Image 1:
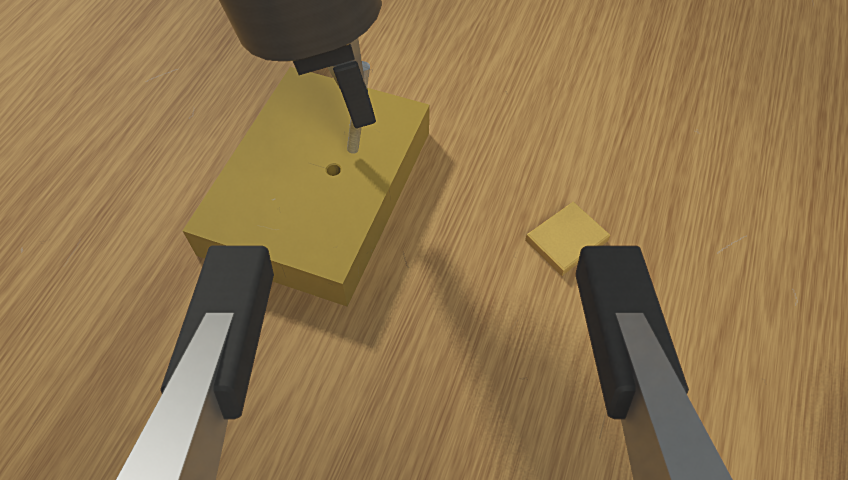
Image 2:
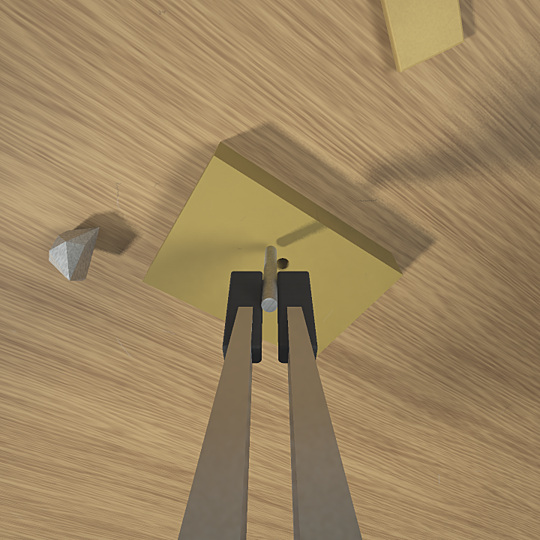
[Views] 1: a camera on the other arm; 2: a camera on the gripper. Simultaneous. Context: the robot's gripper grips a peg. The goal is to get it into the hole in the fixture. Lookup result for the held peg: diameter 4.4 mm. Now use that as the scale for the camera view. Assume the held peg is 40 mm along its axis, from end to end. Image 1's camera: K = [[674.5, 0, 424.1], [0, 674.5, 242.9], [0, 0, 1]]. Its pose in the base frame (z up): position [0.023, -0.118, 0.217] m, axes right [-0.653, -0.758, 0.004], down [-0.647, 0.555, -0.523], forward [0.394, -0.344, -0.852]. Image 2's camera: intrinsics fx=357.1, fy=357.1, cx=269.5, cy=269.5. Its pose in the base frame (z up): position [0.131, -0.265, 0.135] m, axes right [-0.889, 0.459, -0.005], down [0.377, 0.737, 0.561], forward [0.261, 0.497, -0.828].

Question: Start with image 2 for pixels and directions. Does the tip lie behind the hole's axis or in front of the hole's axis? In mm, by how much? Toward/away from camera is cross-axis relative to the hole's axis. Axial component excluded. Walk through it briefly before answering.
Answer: Image 2: tip at (270, 251), hole at (282, 264)
Image 1: tip at (352, 149), hole at (333, 169)
Let g be the gap along the axis, d the offset away from image 2's camera, and s the offset to the right in image 2
s ≈ -4.4 mm
In image 2 it looks -5.1 mm out along the axis: 0.55 g + 0.84 d + 0.02 s = -5.1
In image 1 it looks 8.3 mm across the axis (right is positive): -1.0 d + 0.05 s = 8.3
Solving: g = 3.9 mm, d = -8.5 mm
So: in front, 8.5 mm
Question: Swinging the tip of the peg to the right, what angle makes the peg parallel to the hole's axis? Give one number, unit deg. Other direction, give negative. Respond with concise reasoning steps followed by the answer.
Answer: Tip at (270, 251)
30 mm back along its center line: (269, 287)
If it were straight, that would be at (270, 302)
The difference has a component of 0.1 px to the left
At about 3.36 px/mm, that's 0.1 / 3.36 = 0.0 mm
Its rear end leans asin(0.0 / 30) = 0° that way
So: 0
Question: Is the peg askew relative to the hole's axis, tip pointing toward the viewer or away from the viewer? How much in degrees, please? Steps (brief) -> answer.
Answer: If it were straight, the peg would be seen about 31° from end-on
It's seen about 21° from end-on
Its rear end leans 31 - 21 = 10° toward the viewer, so its tip points away from the viewer
So: away, 10°
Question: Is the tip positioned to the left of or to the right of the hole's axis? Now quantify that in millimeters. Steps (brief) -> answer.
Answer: Tip at (270, 251), hole at (282, 264)
Gap along the axis ≈ 3.9 mm
Pushed straight in, it lands at (270, 245)
Its miss has a component of 11.4 px to the left
Scale that way ≈ 2.59 px/mm
Offset = 11.4 / 2.59 = 4.4 mm
So: left, 4.4 mm
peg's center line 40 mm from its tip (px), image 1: (363, 66)
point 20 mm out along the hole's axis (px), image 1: (327, 134)
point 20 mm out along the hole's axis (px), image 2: (284, 295)
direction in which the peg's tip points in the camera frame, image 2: [0.01, -0.41, 0.91]
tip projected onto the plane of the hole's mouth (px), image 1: (353, 155)
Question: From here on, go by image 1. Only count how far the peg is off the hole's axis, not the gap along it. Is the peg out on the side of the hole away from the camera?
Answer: Yes
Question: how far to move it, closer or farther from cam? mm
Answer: closer, 5.1 mm
